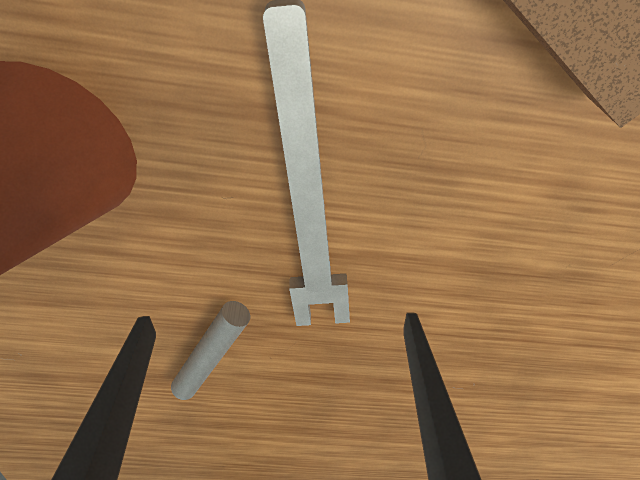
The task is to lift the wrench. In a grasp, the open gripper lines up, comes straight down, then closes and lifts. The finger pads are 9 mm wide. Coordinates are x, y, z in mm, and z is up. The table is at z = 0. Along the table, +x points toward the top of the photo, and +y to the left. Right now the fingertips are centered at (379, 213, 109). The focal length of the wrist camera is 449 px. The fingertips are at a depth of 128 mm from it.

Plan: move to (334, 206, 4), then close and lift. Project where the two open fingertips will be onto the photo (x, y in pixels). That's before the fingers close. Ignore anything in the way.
(240, 216) and (377, 214)

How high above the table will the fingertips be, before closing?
4 mm

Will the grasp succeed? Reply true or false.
true

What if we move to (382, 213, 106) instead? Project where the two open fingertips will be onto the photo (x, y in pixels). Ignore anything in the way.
(151, 309) and (405, 306)

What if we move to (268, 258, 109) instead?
(114, 478) and (275, 475)
